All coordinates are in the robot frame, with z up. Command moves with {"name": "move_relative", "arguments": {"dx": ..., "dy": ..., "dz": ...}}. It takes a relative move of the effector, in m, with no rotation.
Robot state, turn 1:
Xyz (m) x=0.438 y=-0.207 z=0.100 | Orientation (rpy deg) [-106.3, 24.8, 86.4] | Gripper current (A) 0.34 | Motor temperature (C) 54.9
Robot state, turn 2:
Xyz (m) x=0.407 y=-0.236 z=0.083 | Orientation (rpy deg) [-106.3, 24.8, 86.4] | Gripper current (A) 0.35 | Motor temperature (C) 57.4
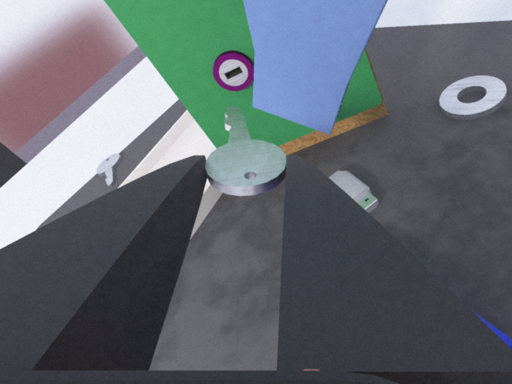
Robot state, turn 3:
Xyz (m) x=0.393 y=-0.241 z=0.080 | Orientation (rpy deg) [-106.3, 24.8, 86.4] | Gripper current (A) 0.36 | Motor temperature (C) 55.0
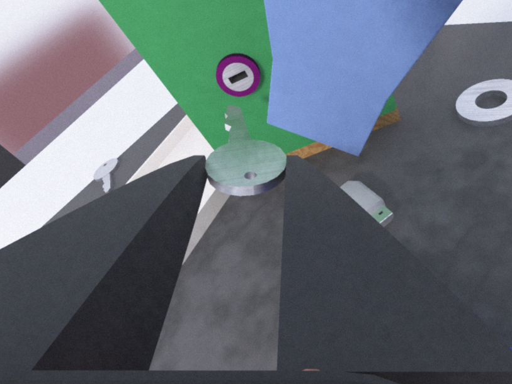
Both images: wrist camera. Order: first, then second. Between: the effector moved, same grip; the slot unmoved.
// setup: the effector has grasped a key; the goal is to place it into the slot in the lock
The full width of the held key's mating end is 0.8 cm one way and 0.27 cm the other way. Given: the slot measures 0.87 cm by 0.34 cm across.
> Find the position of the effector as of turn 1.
x=0.438 y=-0.207 z=0.100
